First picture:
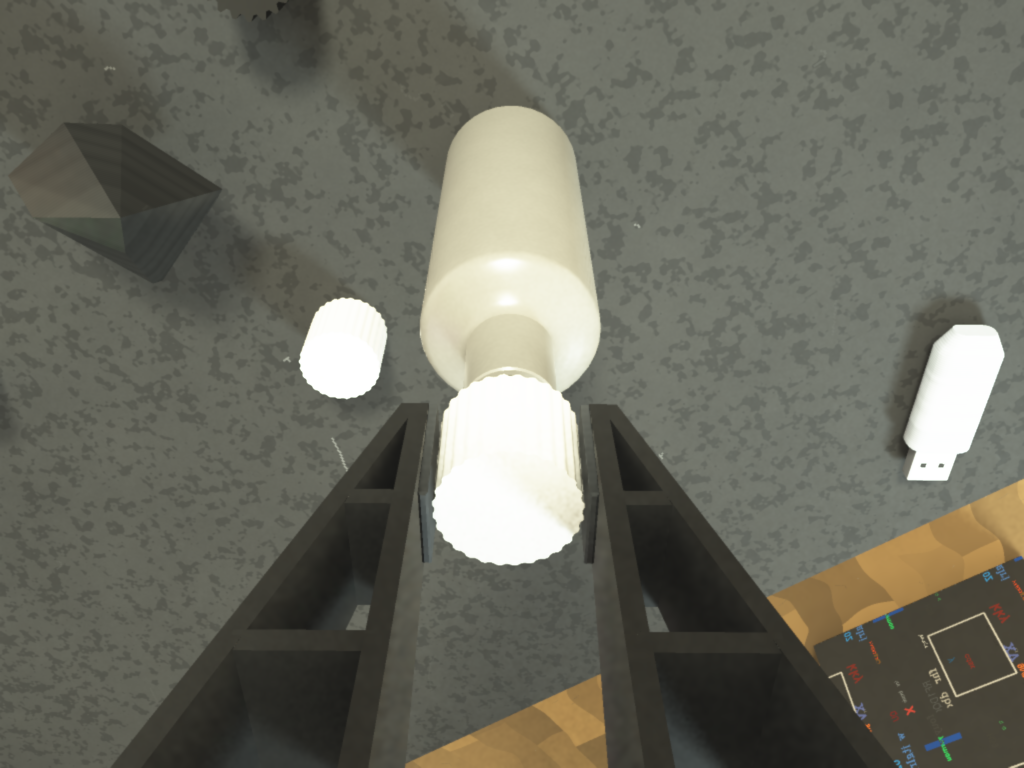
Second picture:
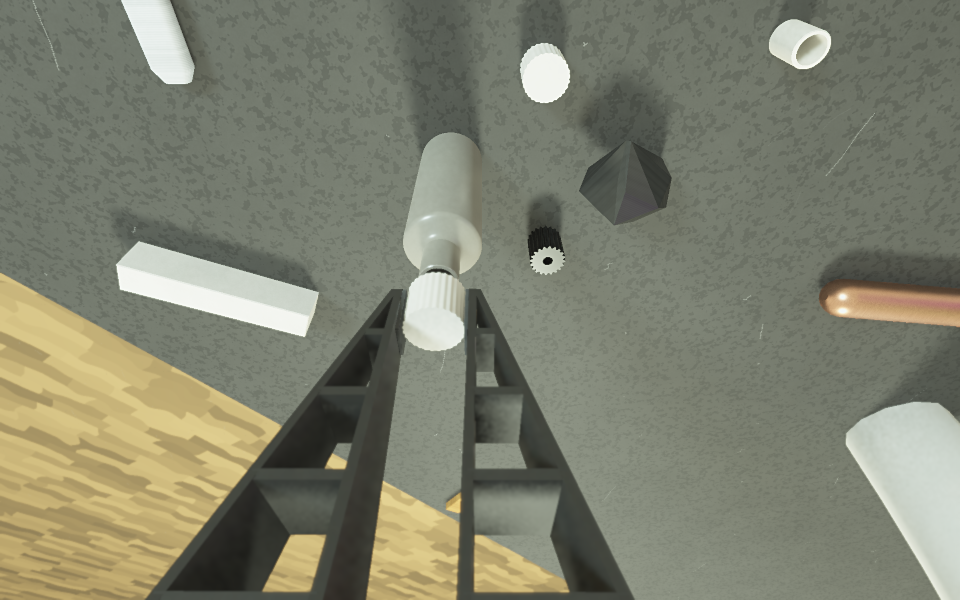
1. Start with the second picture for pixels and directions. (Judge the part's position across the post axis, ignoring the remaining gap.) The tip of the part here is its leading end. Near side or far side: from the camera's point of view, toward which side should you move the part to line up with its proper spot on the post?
Near side
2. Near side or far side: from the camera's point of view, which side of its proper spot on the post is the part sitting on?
Far side
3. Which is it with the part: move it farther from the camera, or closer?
Move it closer to the camera, 0.6 mm.
